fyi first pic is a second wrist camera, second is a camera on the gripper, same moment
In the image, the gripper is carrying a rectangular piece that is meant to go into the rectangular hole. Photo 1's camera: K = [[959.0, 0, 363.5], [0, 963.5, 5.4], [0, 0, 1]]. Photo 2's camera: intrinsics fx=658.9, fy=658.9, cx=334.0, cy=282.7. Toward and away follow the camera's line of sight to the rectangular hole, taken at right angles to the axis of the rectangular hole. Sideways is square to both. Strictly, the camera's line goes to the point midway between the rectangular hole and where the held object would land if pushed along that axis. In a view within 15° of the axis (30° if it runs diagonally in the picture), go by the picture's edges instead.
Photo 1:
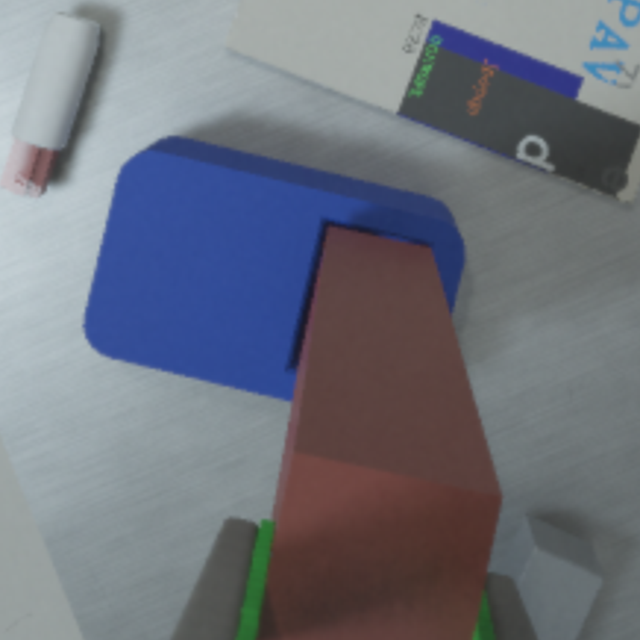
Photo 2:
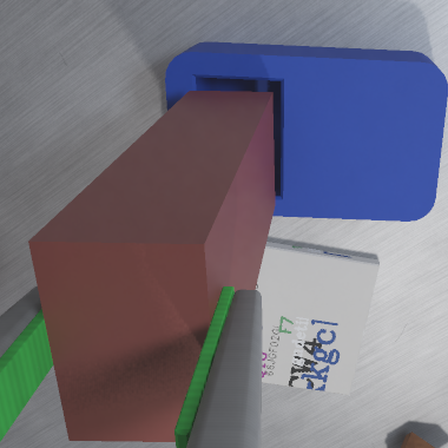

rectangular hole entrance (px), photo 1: [359, 307]
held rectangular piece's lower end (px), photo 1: [364, 311]
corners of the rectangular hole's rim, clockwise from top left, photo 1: [324, 220], [429, 245], [394, 395], [288, 369]
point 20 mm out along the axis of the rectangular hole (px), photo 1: [358, 333]
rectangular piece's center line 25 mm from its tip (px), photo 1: [364, 345]
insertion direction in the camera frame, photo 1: [0.00, 0.00, 1.00]
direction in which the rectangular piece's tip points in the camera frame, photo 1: [0.00, 0.00, 1.00]
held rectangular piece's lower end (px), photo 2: [234, 150]
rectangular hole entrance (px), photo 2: [239, 139]
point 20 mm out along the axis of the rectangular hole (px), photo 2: [231, 155]
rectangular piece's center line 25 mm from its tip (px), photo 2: [222, 172]
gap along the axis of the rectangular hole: 7 mm
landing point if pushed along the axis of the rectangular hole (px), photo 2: [237, 144]
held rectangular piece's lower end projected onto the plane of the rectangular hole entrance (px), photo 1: [364, 302]
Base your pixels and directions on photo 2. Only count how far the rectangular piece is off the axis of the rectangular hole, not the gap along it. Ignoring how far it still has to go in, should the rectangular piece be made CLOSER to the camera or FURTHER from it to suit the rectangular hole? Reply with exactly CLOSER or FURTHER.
CLOSER
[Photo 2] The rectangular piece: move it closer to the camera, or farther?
Closer
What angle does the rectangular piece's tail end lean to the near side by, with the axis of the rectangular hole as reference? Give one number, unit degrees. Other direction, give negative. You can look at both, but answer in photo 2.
0
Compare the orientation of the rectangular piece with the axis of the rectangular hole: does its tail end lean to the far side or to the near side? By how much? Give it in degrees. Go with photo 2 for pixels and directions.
0°
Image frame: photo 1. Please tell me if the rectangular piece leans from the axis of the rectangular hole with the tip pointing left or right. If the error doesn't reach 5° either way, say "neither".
neither
